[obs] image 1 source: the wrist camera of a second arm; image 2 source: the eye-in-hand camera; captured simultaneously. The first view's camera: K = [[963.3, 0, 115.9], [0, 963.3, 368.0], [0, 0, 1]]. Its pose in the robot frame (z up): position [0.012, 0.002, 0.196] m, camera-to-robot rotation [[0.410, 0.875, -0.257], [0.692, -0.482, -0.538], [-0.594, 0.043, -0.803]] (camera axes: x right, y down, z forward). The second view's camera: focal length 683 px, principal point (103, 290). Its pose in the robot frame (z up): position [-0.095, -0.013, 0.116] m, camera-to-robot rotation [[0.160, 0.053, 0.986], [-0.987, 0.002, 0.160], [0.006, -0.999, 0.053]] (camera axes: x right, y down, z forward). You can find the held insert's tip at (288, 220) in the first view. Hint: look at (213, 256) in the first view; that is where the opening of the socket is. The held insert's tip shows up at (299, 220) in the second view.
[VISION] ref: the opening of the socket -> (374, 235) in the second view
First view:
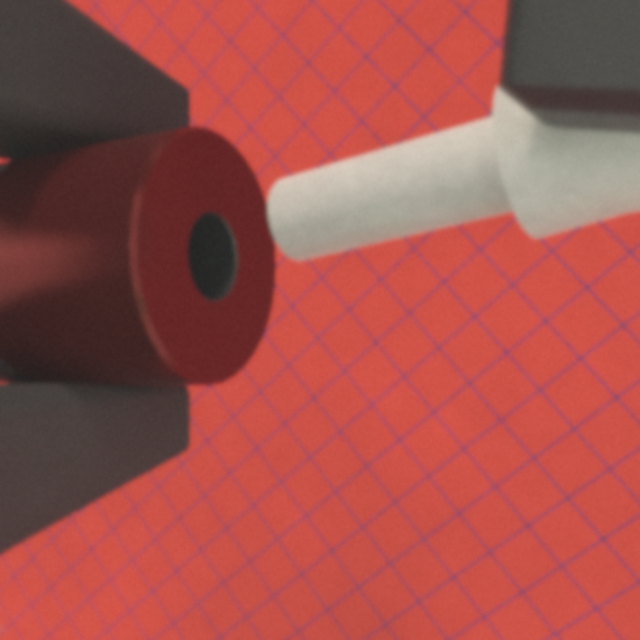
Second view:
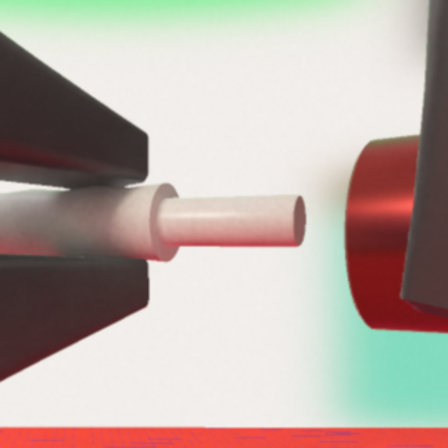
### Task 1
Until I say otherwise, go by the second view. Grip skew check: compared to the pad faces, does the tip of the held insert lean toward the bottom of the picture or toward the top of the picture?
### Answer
Down
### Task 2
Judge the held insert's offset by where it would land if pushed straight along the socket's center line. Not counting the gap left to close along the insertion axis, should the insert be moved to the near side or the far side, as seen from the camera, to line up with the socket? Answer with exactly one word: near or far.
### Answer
far
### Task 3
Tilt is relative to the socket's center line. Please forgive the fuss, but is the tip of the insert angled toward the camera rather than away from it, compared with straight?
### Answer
No
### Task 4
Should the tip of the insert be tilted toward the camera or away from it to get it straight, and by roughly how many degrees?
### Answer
Toward the camera, 7°
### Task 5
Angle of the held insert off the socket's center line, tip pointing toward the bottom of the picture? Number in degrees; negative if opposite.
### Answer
2
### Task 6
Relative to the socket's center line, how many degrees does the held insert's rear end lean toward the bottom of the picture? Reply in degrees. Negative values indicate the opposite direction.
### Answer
-2
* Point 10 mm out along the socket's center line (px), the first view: (323, 246)
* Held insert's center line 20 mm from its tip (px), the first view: (566, 147)
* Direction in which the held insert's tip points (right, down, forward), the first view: [-0.76, 0.13, 0.64]
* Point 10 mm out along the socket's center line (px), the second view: (290, 237)
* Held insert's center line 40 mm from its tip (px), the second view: (28, 224)
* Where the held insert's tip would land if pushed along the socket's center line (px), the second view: (369, 217)
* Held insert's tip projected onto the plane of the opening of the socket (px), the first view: (200, 230)
